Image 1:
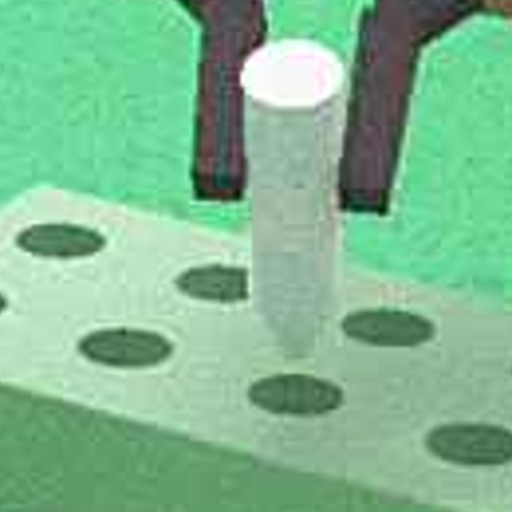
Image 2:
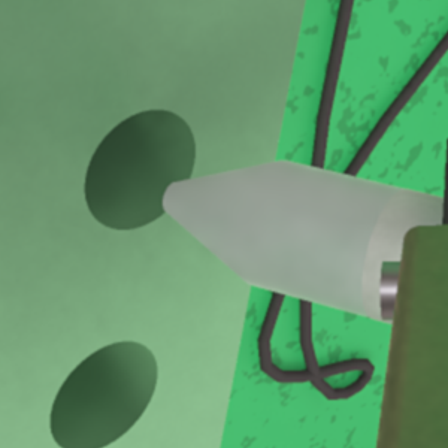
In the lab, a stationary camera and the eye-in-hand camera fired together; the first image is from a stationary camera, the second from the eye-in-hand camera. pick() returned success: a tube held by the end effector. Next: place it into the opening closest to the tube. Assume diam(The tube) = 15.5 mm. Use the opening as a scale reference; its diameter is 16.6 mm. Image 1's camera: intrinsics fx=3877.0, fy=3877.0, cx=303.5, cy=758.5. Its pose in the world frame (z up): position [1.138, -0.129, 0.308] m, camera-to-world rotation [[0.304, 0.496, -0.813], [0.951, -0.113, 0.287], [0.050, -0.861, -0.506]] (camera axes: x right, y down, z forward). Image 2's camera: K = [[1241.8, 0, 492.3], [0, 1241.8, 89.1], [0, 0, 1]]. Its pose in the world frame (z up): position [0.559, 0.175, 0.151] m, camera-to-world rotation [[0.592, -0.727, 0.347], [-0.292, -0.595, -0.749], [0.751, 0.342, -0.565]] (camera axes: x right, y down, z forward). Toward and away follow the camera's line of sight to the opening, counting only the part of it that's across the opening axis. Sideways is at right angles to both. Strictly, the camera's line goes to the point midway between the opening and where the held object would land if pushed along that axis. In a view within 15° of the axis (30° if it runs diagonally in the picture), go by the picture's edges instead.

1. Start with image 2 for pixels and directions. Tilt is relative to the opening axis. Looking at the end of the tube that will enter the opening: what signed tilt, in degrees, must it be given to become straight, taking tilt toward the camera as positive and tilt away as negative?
-13°
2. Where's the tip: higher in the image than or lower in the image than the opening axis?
lower
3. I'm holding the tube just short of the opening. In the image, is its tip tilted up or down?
Down
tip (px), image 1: [296, 353]
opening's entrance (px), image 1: [296, 395]
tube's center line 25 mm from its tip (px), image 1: [295, 242]
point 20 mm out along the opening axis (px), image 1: [302, 284]
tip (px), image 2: [172, 197]
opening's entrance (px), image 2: [142, 170]
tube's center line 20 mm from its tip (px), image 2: [315, 234]
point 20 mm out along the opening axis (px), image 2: [241, 234]
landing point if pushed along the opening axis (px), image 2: [137, 175]
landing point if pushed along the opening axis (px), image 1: [294, 393]
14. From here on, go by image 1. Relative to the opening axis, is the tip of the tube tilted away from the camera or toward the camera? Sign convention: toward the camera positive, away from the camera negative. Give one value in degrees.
-20
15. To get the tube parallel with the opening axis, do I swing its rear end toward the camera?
no
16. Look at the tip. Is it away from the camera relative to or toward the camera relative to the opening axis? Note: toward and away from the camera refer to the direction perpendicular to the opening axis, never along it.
away
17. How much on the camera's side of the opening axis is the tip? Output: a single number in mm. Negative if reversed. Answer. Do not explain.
-0.8
